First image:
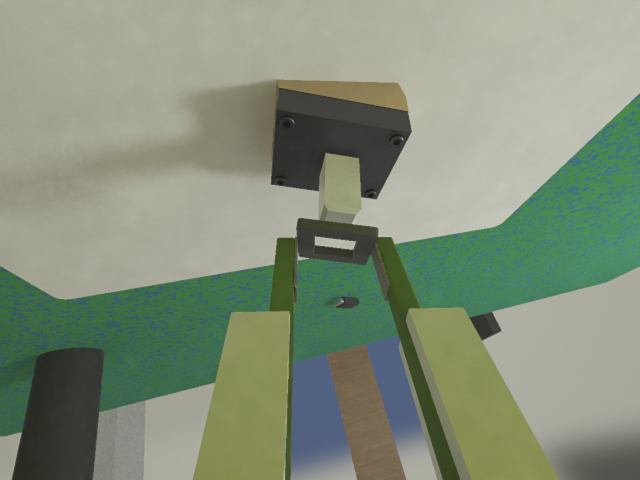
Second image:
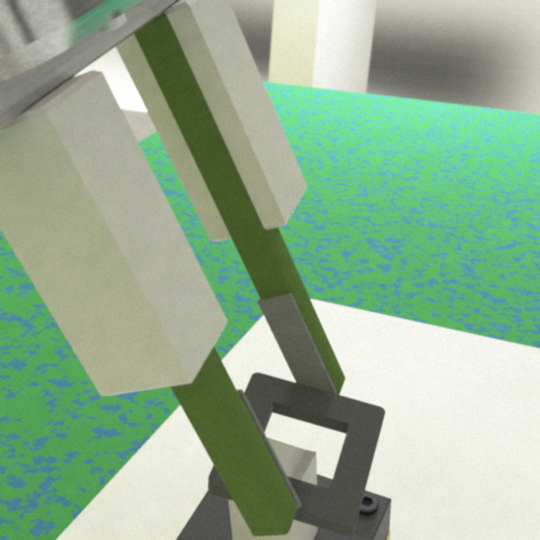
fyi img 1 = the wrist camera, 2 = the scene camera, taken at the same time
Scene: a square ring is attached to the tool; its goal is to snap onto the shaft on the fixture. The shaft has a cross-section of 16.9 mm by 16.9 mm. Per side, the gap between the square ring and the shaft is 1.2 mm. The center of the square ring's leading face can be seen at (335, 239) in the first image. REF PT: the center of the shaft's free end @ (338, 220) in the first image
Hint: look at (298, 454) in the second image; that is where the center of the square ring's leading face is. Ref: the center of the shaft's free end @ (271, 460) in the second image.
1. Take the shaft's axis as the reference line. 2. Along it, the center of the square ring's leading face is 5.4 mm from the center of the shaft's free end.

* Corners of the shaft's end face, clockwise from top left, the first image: (327, 210), (356, 214), (348, 230), (322, 227)
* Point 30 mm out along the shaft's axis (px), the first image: (339, 280)
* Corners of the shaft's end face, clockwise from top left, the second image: (259, 434), (306, 449), (284, 487), (236, 470)
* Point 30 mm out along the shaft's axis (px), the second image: (266, 370)
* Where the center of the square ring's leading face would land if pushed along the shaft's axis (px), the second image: (299, 469)
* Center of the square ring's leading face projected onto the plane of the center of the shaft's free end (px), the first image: (335, 229)
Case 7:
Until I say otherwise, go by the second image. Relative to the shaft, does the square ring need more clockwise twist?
Yes.
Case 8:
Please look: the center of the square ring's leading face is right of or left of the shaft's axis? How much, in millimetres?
Right, 6.7 mm
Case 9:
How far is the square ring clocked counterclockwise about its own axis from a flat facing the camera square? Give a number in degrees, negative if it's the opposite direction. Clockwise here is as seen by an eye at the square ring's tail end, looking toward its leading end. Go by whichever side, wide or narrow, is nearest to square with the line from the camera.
-9.0
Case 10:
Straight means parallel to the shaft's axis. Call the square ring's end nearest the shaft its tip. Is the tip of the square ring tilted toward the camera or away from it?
away
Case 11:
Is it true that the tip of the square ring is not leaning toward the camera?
Yes
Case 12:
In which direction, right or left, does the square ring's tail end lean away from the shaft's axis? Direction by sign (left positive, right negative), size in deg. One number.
-5.6
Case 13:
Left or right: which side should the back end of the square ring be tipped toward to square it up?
Left
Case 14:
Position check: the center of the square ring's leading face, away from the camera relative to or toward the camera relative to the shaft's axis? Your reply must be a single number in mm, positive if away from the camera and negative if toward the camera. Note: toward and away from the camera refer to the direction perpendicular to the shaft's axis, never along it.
-3.3
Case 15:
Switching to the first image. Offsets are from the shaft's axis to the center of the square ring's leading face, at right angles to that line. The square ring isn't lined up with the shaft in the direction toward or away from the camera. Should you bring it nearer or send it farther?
Nearer
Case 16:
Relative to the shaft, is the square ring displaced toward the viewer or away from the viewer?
Away from the viewer
